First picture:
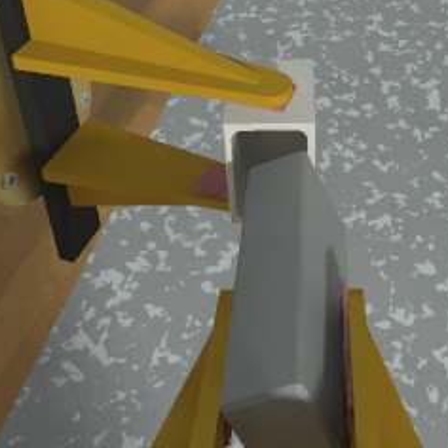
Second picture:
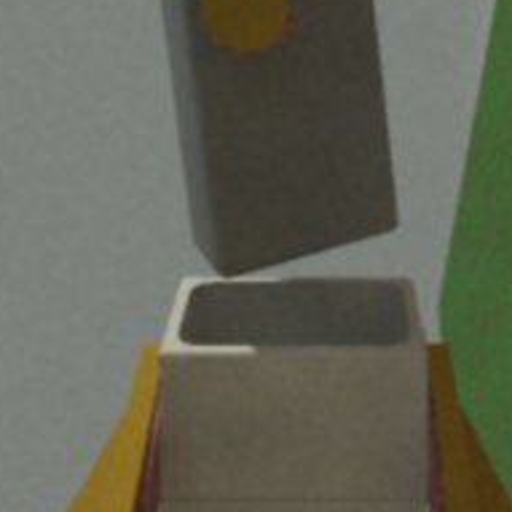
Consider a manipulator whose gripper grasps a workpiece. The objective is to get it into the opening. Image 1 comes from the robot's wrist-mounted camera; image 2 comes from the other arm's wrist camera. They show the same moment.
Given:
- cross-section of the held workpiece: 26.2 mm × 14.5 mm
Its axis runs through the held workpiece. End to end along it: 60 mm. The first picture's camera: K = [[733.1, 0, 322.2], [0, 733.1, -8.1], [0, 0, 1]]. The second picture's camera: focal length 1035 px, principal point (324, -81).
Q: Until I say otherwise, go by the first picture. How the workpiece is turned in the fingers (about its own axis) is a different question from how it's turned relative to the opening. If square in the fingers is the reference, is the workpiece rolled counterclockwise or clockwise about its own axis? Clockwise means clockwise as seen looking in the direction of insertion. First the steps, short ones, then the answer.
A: Across its leading end, its midline runs from (273, 207) to (323, 190)
Square in the fingers, that would run from (271, 198) to (325, 198)
So it's rolled about 22° counterclockwise
Answer: counterclockwise
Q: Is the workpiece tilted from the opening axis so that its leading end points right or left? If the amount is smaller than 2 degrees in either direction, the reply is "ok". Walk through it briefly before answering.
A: Leading end at (298, 198)
50 mm back along its center line: (292, 393)
If it were straight, that would be at (298, 413)
The difference has a component of 6.5 px left
At about 5.71 px/mm, that's 6.5 / 5.71 = 1.1 mm
Its back end leans asin(1.1 / 50) = 1° that way, so its leading end points right
Answer: ok
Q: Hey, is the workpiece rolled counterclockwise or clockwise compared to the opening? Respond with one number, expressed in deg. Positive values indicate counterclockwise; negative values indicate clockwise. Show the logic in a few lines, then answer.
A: Across its leading end, its midline runs from (273, 207) to (323, 190)
Matched to the opening, that would run from (271, 198) to (325, 198)
So it's rolled about 22° counterclockwise
Answer: +22
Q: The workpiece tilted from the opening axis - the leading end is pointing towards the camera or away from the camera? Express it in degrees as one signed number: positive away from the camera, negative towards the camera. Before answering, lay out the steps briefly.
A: If it were straight, the workpiece would be seen about 47° from end-on
It's seen about 40° from end-on
Its back end leans 47 - 40 = 7° towards the camera, so its leading end points away from the camera
Answer: +7
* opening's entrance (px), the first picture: (270, 176)
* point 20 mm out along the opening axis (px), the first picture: (267, 243)
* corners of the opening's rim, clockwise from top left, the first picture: (230, 130), (307, 129), (307, 218), (236, 219)
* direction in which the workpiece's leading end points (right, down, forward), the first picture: [-0.01, -0.42, 0.91]
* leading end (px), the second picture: (295, 238)
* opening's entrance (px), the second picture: (295, 311)
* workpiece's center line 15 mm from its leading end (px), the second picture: (283, 134)
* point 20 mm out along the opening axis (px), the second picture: (295, 165)
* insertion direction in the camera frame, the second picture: [0.00, 1.00, 0.09]
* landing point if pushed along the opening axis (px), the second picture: (296, 289)
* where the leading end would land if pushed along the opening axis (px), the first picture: (298, 175)
